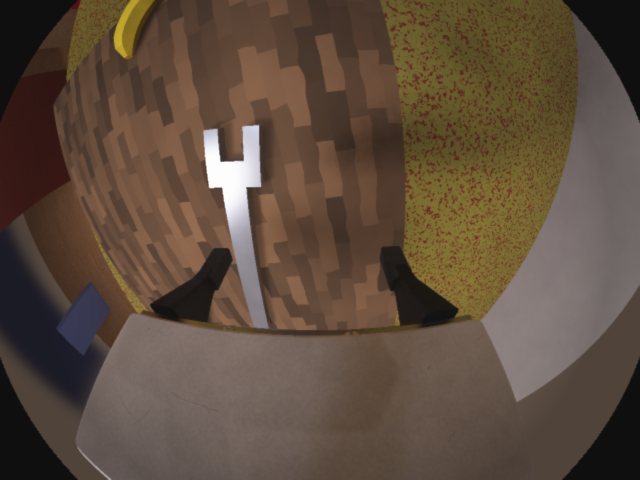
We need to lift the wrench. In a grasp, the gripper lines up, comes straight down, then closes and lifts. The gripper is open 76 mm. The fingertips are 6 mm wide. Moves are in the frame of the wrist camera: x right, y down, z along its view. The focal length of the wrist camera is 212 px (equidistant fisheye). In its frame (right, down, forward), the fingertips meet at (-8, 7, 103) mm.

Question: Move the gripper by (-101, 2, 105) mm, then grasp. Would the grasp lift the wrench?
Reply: No.
